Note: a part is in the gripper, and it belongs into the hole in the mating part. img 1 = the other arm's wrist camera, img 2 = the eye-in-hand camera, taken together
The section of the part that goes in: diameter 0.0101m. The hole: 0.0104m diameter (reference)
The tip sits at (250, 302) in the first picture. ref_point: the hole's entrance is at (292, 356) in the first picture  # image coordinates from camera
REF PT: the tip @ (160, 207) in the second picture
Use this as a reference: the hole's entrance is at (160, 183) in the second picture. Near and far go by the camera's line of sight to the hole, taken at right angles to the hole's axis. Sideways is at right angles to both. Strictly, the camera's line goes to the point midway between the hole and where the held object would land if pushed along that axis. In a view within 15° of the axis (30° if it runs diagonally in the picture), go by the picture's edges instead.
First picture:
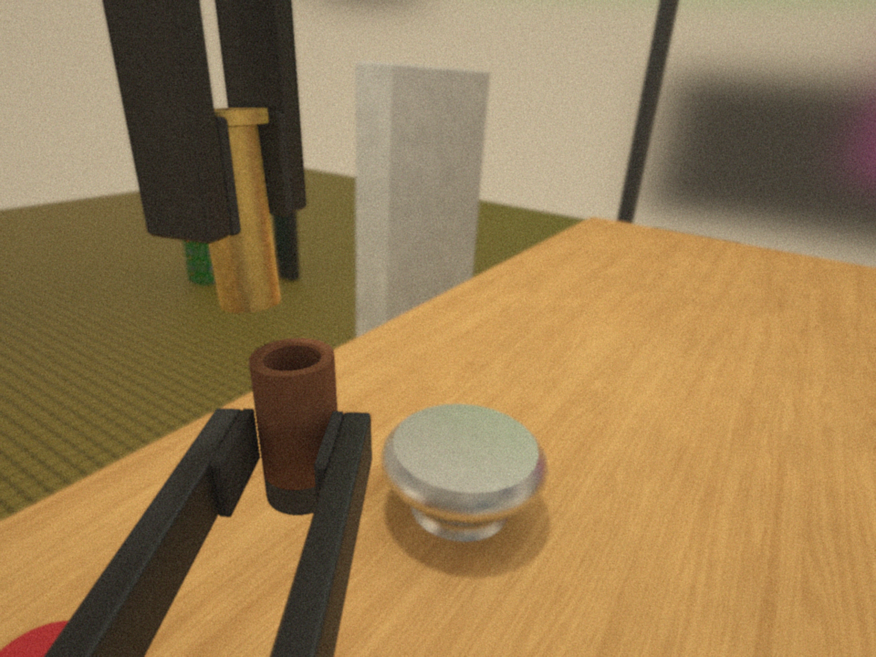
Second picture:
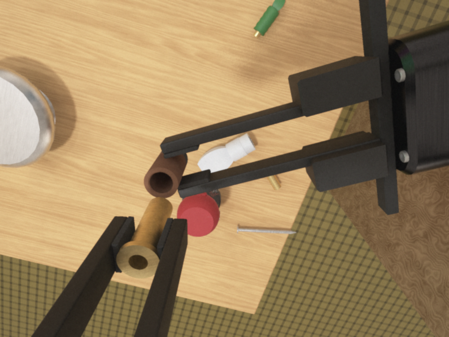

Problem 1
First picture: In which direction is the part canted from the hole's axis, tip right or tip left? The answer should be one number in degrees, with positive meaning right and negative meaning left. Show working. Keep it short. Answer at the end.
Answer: Tip at (250, 302)
30 mm back along its center line: (221, 118)
If it were straight, that would be at (228, 118)
The difference has a component of 6.8 px left
At about 6.99 px/mm, that's 6.8 / 6.99 = 1.0 mm
Its back end leans asin(1.0 / 30) = 2° that way, so its tip points right
=> 2
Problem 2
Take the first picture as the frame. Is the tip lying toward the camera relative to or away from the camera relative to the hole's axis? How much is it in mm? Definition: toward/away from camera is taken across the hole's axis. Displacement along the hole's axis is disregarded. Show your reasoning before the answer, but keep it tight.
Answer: The first picture: tip at (250, 302), hole at (292, 356)
The second picture: tip at (160, 207), hole at (160, 183)
Let g be the gap along the axis, d the offset away from the first picture's camera, and s the offset to the right in the first picture
s ≈ -6.0 mm
In the first picture it looks 10.1 mm out along the axis: 0.89 g + 0.45 d + 0.01 s = 10.1
In the second picture it looks 9.0 mm out along the axis: 0.49 g + 0.78 d - 0.39 s = 9.0
Solving: g = 10.4 mm, d = 2.0 mm
=> away, 2.0 mm
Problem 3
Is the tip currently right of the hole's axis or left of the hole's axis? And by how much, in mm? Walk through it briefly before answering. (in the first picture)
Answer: Tip at (250, 302), hole at (292, 356)
Gap along the axis ≈ 10.3 mm
Pushed straight in, it lands at (257, 354)
Its miss has a component of 34.4 px left
Scale that way ≈ 5.74 px/mm
Offset = 34.4 / 5.74 = 6.0 mm
=> left, 6.0 mm
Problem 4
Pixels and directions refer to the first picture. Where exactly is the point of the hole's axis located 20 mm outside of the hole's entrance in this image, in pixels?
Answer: (282, 249)
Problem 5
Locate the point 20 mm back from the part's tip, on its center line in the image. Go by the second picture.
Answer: (147, 239)
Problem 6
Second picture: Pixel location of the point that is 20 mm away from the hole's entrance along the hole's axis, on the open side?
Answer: (148, 206)
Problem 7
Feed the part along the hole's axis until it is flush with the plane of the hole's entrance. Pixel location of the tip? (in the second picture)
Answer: (165, 195)
